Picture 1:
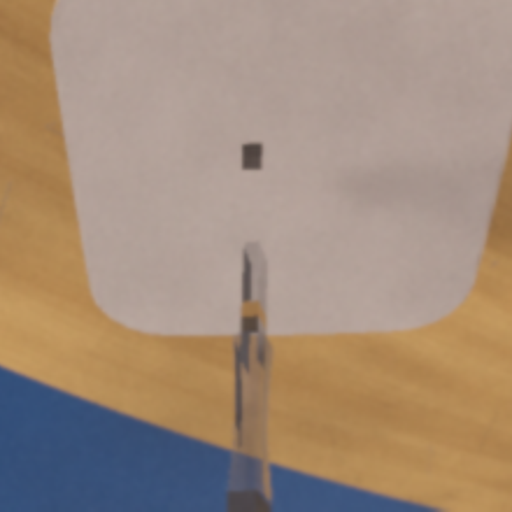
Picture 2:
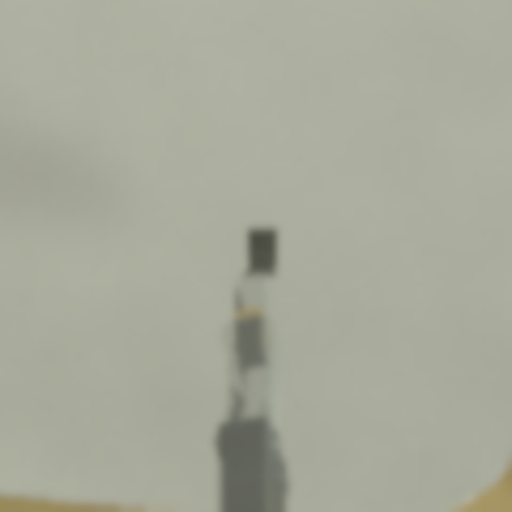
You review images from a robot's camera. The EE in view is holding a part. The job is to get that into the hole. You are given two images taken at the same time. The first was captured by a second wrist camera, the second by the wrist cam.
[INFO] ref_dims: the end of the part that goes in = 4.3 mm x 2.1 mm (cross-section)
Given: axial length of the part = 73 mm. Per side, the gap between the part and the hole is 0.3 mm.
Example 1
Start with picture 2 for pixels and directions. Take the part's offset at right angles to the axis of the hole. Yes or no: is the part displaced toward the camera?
Yes

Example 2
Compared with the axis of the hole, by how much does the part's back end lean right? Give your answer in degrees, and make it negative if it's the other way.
+2

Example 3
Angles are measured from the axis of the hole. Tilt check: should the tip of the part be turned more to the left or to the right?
right

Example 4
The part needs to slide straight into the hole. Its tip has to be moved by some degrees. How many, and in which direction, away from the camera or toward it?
9 degrees, toward the camera.

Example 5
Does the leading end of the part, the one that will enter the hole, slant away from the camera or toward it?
away

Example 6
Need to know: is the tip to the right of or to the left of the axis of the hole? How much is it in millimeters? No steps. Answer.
Left, 0.3 mm
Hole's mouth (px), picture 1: (252, 156)
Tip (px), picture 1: (255, 248)
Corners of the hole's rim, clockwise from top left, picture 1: (242, 143), (262, 143), (262, 169), (242, 169)
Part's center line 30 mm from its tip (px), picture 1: (250, 472)
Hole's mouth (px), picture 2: (261, 252)
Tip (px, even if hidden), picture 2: (254, 294)
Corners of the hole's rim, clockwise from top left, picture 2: (248, 227), (278, 229), (275, 276), (245, 275)
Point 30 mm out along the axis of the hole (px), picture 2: (243, 429)
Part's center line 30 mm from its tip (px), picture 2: (252, 444)
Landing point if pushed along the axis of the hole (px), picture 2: (261, 222)
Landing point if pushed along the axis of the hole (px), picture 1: (253, 172)

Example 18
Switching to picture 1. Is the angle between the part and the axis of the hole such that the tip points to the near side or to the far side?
Near side

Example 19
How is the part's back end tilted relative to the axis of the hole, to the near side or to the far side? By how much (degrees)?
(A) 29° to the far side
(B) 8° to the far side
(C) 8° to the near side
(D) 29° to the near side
B
